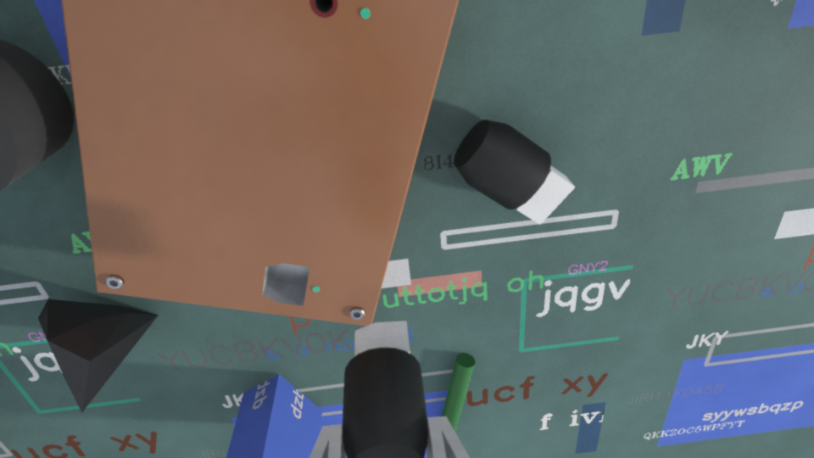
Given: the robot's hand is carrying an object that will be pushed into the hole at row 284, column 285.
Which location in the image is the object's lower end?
[381, 343]
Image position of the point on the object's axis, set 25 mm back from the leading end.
[386, 441]
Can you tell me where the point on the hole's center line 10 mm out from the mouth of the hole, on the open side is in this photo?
[280, 307]
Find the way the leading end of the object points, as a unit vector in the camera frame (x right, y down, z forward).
[-0.08, -0.56, 0.83]
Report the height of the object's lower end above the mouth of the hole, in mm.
29.9 mm
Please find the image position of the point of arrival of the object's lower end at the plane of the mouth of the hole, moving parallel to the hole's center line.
[378, 268]
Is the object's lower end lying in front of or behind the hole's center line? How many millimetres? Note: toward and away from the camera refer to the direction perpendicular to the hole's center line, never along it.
in front, 8.6 mm
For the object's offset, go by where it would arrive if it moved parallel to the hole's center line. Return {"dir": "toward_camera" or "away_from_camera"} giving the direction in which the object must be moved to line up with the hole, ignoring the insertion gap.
{"dir": "away_from_camera"}
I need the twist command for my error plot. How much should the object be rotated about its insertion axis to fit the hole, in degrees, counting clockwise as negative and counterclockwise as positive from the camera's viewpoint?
-14°
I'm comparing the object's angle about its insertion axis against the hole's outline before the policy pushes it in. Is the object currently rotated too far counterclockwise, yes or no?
Yes.
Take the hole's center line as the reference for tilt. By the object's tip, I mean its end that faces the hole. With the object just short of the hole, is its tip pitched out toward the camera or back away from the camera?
Out toward the camera
